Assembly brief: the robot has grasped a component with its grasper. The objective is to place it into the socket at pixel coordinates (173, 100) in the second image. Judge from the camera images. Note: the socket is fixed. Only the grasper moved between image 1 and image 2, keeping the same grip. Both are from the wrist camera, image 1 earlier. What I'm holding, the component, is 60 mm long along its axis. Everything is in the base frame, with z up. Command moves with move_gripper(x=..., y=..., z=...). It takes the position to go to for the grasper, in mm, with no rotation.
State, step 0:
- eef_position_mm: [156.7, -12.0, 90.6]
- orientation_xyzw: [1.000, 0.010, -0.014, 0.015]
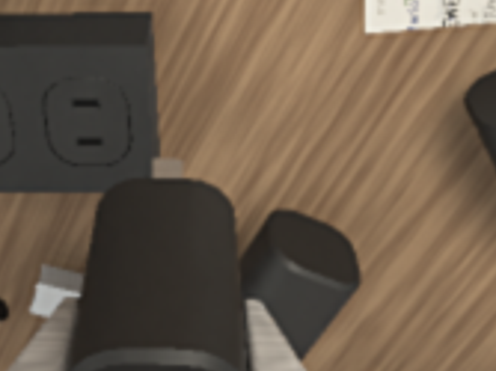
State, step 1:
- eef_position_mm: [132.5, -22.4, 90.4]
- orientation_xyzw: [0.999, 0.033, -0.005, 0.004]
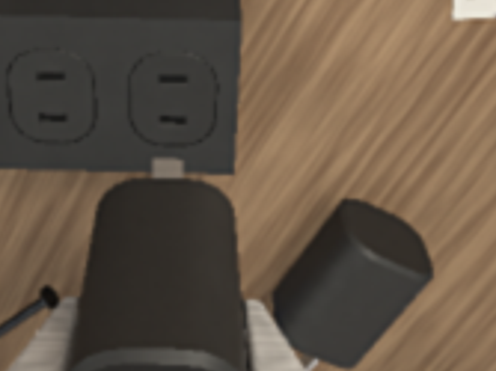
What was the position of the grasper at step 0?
[156.7, -12.0, 90.6]
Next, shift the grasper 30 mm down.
move_gripper(x=132.5, y=-22.4, z=60.4)
